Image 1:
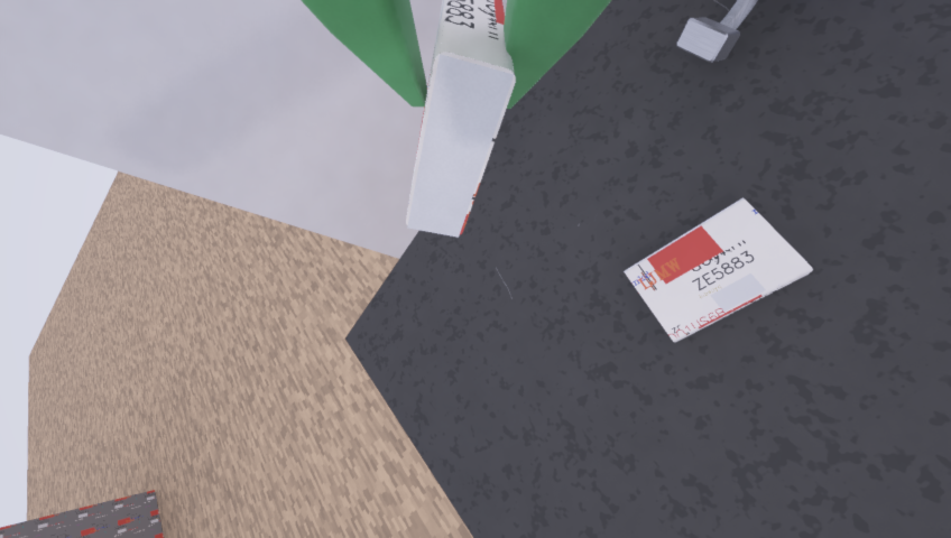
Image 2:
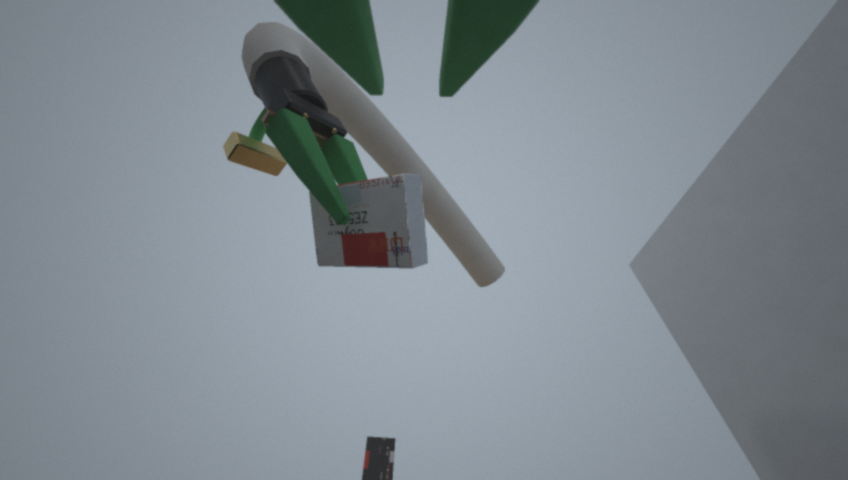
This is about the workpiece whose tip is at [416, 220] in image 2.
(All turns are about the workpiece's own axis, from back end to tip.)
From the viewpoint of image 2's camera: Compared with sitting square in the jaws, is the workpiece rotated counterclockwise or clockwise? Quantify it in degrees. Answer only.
13.9 degrees counterclockwise

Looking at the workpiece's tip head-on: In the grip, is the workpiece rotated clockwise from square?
no

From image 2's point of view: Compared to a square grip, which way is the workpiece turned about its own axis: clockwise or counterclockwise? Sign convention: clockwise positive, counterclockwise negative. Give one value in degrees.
-13.9

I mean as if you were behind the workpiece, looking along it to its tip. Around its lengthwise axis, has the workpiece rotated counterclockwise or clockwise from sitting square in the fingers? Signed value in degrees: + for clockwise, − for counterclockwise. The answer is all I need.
13.9
